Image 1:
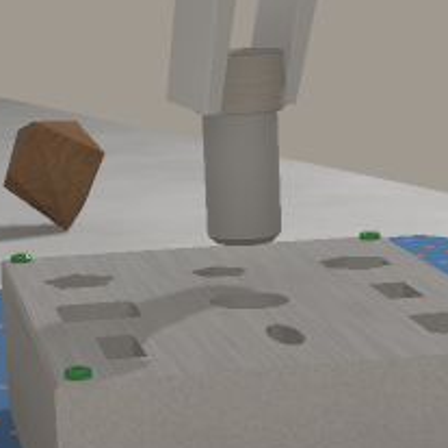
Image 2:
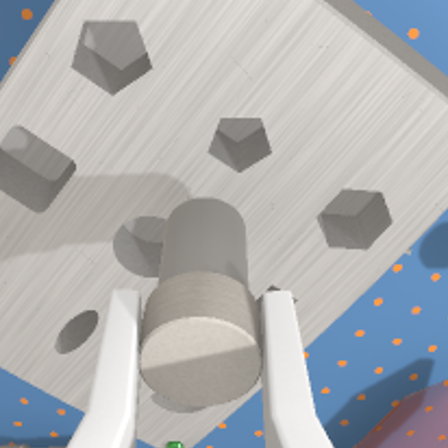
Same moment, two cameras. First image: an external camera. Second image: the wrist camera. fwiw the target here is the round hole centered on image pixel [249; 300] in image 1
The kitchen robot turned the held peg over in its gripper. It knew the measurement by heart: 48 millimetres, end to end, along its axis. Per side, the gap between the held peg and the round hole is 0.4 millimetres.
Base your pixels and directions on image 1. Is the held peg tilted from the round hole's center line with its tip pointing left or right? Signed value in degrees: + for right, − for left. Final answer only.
0.9

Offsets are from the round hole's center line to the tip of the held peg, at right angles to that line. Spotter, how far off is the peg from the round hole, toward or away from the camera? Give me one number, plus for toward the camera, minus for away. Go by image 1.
-20 mm

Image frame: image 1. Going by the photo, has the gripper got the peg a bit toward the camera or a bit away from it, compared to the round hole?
A bit away from the camera, 20 mm.
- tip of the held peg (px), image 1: [244, 240]
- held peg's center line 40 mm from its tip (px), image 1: [238, 82]
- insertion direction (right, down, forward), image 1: [0.03, 0.97, 0.24]
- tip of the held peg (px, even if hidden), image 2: [205, 227]
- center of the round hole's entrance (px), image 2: [150, 247]
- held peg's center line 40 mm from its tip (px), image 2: [201, 339]
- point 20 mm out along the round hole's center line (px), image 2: [144, 295]
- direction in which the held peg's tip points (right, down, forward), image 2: [0.01, -0.33, 0.94]
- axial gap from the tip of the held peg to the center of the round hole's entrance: 11 mm
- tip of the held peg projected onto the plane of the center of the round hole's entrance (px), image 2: [206, 202]
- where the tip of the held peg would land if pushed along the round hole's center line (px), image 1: [246, 284]

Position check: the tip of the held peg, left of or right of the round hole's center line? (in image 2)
right

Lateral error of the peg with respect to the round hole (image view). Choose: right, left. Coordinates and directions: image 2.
Right
